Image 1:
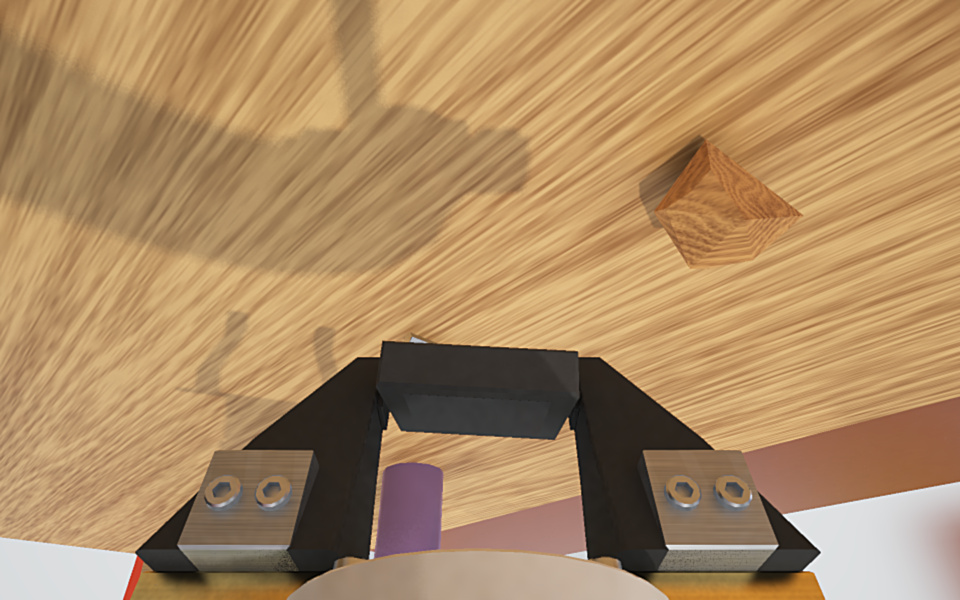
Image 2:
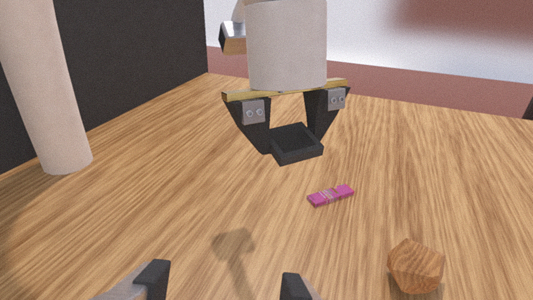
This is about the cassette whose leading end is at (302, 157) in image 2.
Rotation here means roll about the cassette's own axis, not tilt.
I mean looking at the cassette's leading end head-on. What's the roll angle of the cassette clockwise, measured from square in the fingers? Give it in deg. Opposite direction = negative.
-3
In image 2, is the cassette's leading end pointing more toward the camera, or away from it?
Toward
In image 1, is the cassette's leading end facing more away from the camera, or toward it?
Away
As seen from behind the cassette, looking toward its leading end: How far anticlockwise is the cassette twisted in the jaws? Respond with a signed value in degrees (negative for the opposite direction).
-3
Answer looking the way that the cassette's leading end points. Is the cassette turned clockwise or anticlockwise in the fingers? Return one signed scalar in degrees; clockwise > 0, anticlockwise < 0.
3
